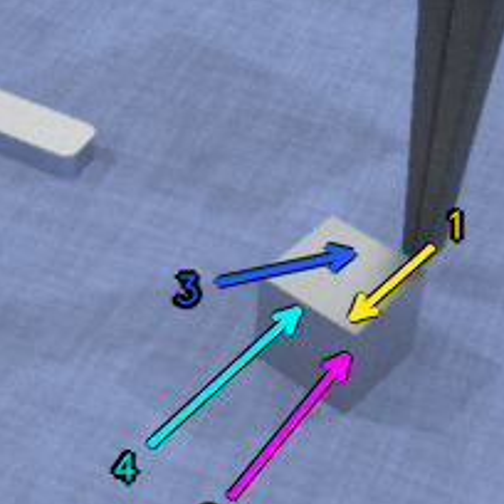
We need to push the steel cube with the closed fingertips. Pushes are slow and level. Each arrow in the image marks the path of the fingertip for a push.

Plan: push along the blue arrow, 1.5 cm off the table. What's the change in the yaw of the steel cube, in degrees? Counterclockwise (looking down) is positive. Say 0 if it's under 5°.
-23
